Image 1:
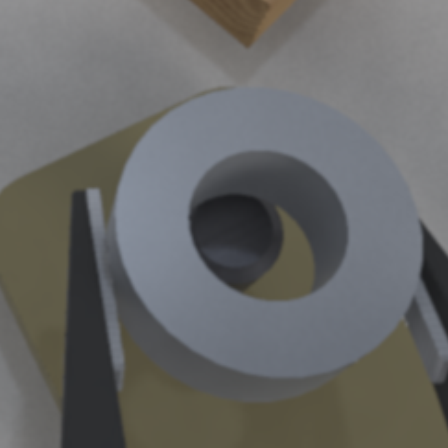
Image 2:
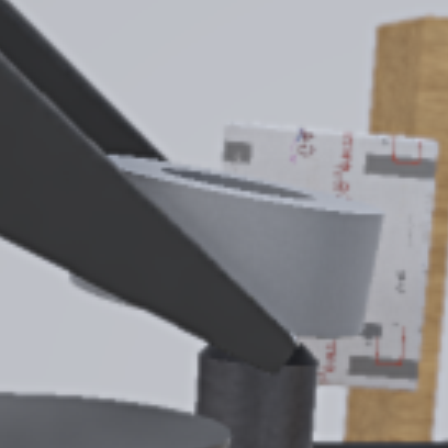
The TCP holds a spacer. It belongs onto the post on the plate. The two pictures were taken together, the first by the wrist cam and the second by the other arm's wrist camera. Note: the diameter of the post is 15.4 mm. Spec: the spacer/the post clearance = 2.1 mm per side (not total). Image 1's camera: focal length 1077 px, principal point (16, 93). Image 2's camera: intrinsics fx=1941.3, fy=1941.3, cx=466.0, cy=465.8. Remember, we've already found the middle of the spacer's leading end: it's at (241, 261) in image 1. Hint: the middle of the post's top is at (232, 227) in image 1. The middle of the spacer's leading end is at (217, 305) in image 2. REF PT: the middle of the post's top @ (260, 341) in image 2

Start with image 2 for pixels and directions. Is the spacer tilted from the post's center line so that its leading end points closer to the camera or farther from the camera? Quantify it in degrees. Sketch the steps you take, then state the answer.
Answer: If it were straight, the spacer would be seen about 84° from end-on
It's seen about 82° from end-on
Its rear end leans 84 - 82 = 2° closer to the camera, so its leading end points farther from the camera
Answer: 2° farther
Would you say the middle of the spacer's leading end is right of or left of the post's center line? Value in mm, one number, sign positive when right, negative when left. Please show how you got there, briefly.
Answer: Leading end at (217, 305), post at (260, 341)
Gap along the axis ≈ 4.1 mm
Pushed straight on, it lands at (215, 337)
Its miss has a component of 45.0 px left
Scale that way ≈ 7.89 px/mm
Offset = 45.0 / 7.89 = 5.7 mm
Answer: -5.7
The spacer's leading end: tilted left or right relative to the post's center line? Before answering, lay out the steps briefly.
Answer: Leading end at (217, 305)
10 mm back along its center line: (230, 227)
If it were straight, that would be at (222, 226)
The difference has a component of 8.1 px right
At about 7.99 px/mm, that's 8.1 / 7.99 = 1.0 mm
Its rear end leans asin(1.0 / 10) = 6° that way, so its leading end points left
Answer: Left
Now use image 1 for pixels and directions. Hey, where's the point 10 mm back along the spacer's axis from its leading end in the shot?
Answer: (258, 237)
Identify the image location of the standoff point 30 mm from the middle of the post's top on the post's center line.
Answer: (282, 167)
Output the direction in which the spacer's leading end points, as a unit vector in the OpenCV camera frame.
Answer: [-0.02, 0.44, 0.90]
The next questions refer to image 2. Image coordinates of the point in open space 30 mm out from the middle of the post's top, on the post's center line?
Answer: (277, 103)
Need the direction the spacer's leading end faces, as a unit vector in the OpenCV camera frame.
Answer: [-0.19, 0.96, 0.19]
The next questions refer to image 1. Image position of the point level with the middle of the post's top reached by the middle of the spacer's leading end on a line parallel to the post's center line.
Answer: (235, 267)
